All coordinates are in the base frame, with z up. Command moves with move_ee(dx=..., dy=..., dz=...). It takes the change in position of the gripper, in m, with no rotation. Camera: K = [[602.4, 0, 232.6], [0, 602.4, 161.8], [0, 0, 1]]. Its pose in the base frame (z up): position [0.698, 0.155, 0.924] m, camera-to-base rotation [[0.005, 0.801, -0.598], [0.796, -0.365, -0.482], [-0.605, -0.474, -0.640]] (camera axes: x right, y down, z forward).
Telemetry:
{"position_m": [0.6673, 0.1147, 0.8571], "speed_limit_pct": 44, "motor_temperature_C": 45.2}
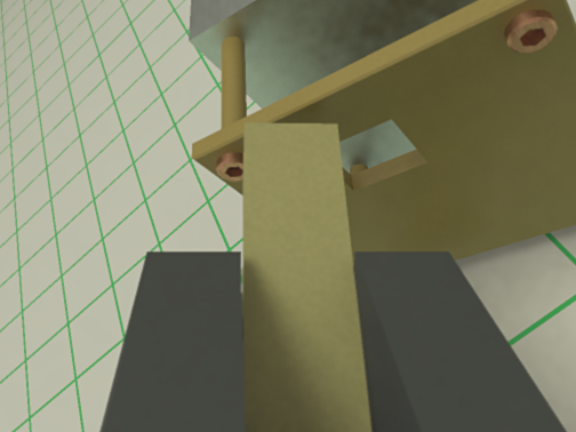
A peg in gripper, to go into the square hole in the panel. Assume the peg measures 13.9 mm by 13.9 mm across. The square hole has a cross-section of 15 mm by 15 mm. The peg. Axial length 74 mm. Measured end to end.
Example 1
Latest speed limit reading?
44%
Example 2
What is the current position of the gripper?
[0.6673, 0.1147, 0.8571]
